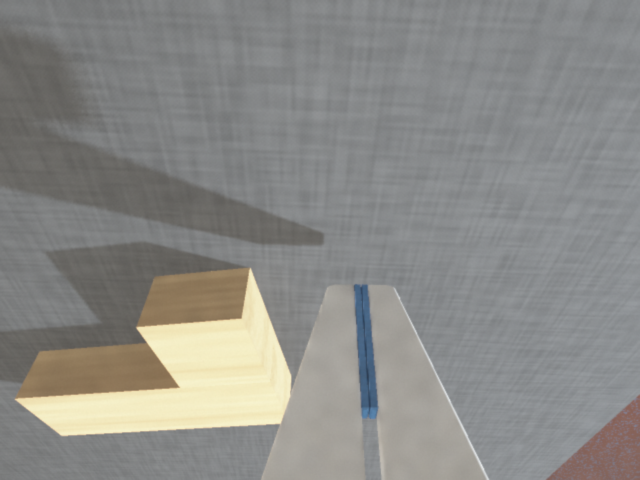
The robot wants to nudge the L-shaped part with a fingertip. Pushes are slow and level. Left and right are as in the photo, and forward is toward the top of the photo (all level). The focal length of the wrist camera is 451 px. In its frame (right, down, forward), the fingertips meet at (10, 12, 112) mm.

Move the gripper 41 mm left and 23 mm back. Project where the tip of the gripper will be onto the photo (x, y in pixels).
(210, 340)

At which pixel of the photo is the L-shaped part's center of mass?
(175, 373)

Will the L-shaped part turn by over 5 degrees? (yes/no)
yes
